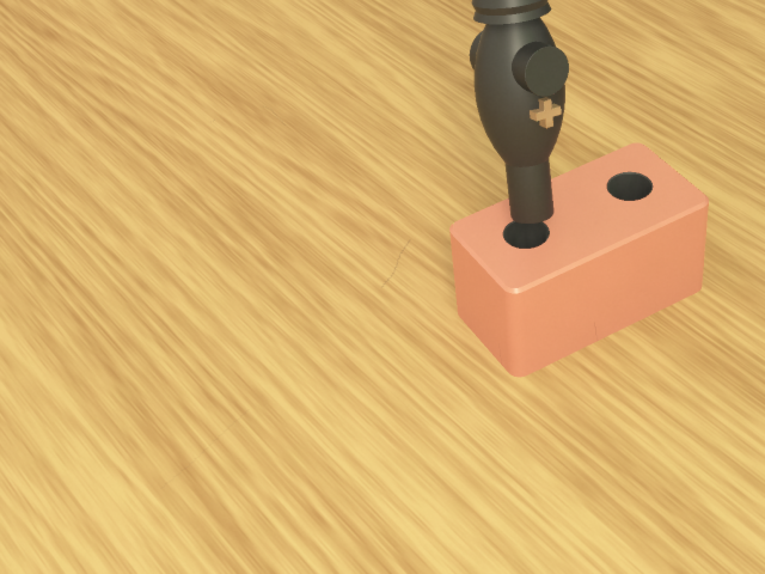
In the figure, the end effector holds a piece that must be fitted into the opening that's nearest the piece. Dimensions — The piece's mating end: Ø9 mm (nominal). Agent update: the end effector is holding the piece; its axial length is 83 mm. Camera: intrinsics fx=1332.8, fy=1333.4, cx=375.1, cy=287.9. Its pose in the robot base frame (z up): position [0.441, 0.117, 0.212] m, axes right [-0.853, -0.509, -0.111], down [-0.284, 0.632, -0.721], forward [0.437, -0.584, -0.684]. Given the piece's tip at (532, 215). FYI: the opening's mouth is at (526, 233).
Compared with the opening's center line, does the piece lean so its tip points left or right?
Right
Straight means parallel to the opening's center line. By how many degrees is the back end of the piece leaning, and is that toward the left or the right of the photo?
3°, toward the left.
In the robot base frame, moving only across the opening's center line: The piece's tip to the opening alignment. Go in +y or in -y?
+y
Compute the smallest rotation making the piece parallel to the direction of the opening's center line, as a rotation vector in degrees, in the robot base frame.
[-15, -11, 0]
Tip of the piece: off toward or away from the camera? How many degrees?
Toward, 18°
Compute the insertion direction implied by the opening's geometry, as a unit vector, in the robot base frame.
[0.00, 0.00, -1.00]
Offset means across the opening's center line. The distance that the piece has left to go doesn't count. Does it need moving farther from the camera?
No.
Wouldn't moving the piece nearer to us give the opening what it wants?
Yes
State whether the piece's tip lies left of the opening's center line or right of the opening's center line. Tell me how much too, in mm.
1.5 mm right
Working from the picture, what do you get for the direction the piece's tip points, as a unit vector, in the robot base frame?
[-0.19, 0.25, -0.95]
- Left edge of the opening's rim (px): (504, 234)
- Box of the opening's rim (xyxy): [504, 218, 548, 248]
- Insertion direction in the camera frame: [0.11, 0.72, 0.68]
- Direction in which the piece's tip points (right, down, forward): [0.14, 0.90, 0.42]
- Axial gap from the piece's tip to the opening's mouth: 3.6 mm
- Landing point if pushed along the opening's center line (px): (533, 228)
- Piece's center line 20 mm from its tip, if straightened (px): (529, 138)
